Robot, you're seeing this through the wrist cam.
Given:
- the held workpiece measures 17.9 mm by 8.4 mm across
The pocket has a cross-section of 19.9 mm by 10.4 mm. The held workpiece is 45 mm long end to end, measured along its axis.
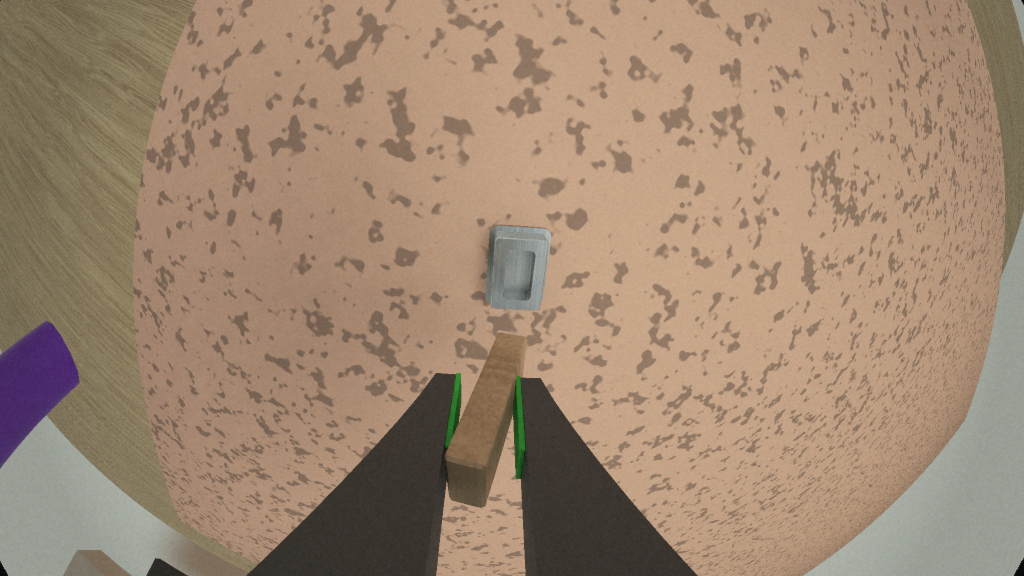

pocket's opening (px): (518, 276)
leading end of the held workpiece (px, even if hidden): (510, 357)
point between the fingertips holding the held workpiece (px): (487, 389)
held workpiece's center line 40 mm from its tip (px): (471, 469)
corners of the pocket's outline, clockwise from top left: (506, 249), (535, 251), (530, 300), (502, 299)
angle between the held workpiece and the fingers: 14°
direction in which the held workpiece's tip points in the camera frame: [0.21, -0.43, 0.88]
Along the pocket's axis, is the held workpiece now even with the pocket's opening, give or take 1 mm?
no
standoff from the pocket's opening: 35.4 mm
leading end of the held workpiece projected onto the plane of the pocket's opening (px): (506, 300)
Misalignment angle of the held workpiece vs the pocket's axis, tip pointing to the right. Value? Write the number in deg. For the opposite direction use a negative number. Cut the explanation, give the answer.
15
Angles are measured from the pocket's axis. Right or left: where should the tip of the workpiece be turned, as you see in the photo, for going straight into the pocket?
left
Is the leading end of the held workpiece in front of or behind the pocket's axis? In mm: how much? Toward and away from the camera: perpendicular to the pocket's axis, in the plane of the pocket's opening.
behind, 9.4 mm
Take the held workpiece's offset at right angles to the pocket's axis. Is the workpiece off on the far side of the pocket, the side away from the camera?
Yes
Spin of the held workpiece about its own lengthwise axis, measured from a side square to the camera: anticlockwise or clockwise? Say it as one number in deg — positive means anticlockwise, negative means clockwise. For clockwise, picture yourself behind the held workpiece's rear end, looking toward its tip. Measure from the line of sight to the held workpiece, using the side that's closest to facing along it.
11
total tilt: 15°
